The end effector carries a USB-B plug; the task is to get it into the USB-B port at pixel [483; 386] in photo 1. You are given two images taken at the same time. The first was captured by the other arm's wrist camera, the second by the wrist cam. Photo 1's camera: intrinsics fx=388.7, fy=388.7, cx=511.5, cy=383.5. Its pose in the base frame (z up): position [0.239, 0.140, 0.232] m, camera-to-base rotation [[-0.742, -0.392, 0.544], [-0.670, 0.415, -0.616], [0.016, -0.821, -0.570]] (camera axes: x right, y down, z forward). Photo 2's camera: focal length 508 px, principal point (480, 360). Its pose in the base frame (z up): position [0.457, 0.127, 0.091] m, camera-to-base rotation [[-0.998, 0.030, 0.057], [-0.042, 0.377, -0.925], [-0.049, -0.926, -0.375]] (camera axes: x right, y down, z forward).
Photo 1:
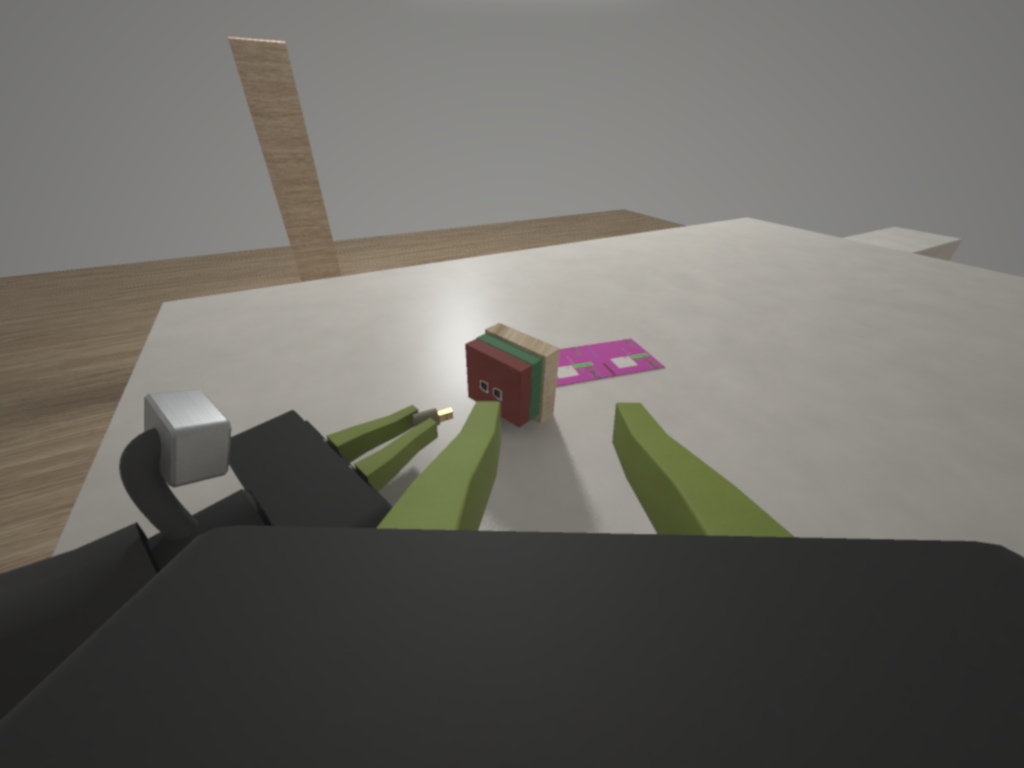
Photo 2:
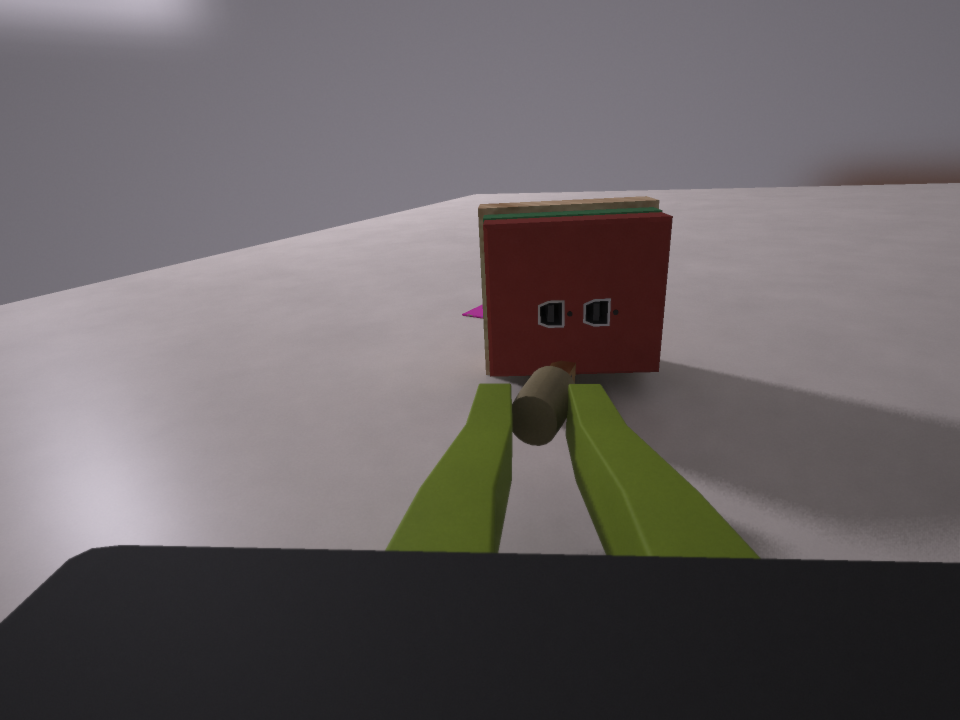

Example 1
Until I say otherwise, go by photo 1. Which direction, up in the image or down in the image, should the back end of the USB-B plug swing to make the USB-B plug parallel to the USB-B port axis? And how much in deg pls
Down, 13.9°
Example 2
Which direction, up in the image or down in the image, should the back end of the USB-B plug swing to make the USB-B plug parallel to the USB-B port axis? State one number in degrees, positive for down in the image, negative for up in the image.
13.9
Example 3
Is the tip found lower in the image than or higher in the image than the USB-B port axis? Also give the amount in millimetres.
Lower, 5 mm
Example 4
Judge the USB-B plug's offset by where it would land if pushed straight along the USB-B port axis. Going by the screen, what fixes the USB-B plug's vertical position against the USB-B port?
Bring it higher
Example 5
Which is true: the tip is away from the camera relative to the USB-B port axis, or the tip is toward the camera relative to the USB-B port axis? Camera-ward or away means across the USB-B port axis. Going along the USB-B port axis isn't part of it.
Away
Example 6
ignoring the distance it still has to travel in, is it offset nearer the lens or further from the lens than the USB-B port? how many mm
further from the lens, 4 mm
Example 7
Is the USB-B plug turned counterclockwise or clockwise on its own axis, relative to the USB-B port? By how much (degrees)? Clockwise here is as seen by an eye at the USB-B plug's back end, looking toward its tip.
Clockwise, 2.2°
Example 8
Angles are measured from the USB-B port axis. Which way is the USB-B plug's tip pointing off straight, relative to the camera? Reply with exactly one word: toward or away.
toward
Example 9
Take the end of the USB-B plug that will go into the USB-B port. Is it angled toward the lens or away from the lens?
Toward the lens
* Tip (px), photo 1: (451, 412)
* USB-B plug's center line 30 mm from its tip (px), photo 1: (415, 422)
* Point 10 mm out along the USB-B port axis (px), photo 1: (475, 390)
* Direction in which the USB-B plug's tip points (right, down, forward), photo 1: [0.89, -0.26, 0.38]
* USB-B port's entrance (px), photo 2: (551, 314)
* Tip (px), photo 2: (563, 372)
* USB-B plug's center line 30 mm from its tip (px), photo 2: (533, 419)
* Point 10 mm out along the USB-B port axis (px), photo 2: (553, 322)
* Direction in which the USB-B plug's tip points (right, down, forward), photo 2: [0.39, -0.37, 0.84]
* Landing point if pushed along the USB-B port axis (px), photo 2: (552, 331)
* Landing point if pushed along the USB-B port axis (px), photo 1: (484, 392)
